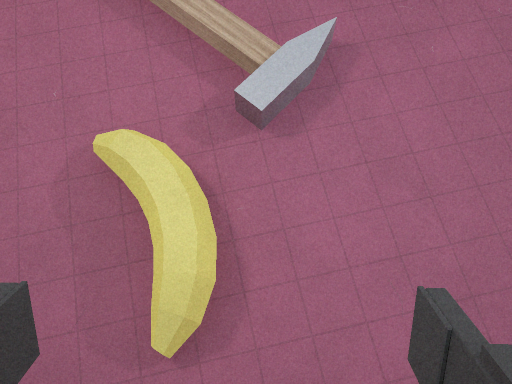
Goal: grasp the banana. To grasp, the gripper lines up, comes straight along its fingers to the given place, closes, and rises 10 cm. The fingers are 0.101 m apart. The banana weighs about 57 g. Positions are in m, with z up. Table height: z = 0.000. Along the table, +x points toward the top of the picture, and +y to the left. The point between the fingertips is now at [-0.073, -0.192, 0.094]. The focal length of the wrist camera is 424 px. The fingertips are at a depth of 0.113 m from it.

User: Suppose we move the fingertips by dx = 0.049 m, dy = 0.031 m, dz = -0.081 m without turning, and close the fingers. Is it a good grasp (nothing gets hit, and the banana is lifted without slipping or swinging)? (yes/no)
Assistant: yes

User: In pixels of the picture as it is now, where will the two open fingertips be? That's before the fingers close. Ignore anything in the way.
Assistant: [71, 233] and [277, 235]

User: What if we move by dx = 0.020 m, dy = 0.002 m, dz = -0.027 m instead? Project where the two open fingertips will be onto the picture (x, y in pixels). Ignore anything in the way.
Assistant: [78, 265] and [372, 268]

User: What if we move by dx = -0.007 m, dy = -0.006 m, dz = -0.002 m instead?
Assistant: [54, 347] and [434, 352]

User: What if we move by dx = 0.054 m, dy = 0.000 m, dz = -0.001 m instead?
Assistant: [70, 144] and [386, 146]

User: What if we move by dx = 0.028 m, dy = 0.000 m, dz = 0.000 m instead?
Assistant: [53, 218] and [398, 222]

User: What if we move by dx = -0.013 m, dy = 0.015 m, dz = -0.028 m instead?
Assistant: [21, 369] and [339, 374]

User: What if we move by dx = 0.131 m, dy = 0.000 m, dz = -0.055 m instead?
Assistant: [139, 61] and [338, 63]
